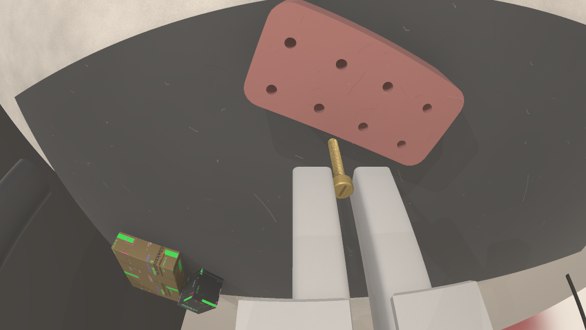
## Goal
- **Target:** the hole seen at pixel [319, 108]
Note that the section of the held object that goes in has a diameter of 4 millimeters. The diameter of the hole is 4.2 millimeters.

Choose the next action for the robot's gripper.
Tilt the held object's tail end 5° left, pivoting on its leading end. Move the held object 4.8 mm left and 13.7 mm towards the camera. Then push it straight in.
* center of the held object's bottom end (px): [332, 142]
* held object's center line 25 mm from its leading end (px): [341, 184]
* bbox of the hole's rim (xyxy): [313, 103, 324, 113]
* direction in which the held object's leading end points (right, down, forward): [0.00, -0.63, 0.78]
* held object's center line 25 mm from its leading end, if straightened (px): [335, 183]
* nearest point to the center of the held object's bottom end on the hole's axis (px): [319, 112]
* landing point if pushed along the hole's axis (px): [332, 137]
